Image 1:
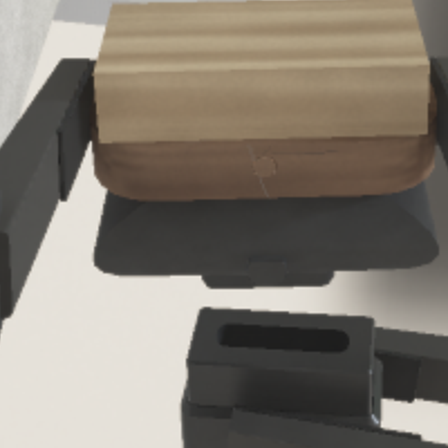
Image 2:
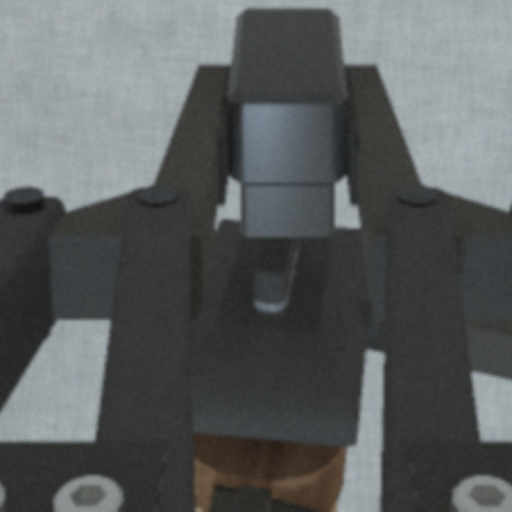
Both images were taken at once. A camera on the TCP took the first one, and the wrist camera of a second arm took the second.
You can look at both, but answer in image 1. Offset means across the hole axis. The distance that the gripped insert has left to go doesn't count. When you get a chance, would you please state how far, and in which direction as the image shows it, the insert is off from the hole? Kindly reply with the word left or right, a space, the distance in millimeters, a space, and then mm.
left 2.2 mm

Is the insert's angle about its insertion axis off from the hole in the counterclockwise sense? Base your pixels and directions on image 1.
Yes.

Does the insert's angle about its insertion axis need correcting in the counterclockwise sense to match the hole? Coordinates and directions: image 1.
No.

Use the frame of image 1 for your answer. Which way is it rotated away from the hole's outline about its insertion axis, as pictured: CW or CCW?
CCW

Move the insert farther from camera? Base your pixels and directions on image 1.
No

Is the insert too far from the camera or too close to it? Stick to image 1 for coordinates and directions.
Too far from the camera, by 1.9 mm.

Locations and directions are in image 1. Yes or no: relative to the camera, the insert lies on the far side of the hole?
Yes
